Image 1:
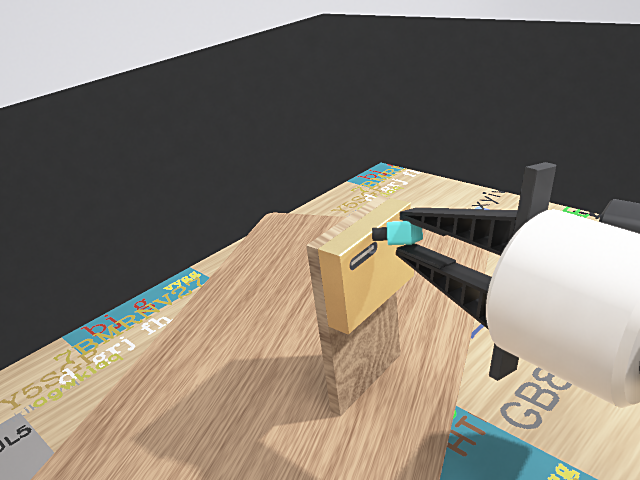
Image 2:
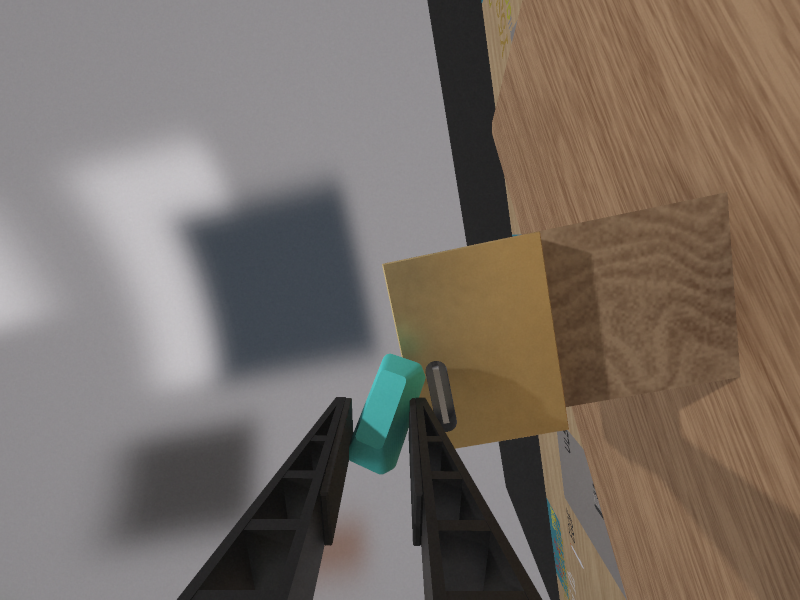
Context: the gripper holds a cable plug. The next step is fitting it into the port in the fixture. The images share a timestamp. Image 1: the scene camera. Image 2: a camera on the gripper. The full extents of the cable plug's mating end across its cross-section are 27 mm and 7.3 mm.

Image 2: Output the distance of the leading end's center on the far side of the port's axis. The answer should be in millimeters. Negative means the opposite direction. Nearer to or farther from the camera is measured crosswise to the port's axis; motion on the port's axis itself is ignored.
+1.8
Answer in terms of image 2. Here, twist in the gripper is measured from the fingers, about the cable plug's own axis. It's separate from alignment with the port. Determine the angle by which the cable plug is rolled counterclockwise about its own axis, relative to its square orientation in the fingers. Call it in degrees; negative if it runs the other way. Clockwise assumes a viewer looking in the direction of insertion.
-21
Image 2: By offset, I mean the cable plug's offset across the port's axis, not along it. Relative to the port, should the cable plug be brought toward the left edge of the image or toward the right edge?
It should be brought toward the right edge.
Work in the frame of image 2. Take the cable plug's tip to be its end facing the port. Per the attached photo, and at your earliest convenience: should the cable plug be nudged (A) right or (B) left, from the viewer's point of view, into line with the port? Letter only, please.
A
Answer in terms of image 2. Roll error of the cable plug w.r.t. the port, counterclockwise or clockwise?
clockwise
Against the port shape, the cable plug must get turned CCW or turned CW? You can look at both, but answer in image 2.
CCW
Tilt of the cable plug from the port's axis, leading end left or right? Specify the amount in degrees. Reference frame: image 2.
right, 5°
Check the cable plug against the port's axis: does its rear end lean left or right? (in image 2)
left
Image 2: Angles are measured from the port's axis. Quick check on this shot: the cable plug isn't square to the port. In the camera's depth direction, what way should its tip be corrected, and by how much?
Toward the camera, 32°
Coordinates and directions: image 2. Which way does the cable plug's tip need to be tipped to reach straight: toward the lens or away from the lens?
Toward the lens, by 32°.
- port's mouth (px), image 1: (363, 255)
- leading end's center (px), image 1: (373, 234)
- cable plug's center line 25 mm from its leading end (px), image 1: (419, 232)
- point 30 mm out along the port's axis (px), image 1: (408, 269)
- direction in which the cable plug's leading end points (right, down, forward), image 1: [-0.98, 0.04, 0.17]
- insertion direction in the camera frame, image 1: [-0.76, -0.23, 0.60]
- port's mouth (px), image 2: (441, 396)
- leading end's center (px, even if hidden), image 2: (397, 414)
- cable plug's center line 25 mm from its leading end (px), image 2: (382, 408)
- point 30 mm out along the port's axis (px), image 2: (452, 446)
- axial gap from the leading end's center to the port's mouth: 8.3 mm
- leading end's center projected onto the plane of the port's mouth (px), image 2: (397, 403)
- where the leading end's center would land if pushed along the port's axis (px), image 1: (361, 231)
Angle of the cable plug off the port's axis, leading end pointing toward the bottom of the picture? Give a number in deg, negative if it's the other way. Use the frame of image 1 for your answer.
+19
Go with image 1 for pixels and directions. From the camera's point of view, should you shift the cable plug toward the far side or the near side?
The far side
